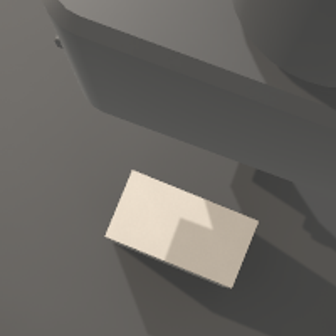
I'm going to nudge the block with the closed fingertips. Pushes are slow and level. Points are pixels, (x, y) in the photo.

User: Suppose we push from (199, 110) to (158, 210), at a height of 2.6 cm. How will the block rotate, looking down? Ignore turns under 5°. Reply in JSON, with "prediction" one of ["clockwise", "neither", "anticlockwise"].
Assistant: {"prediction": "anticlockwise"}
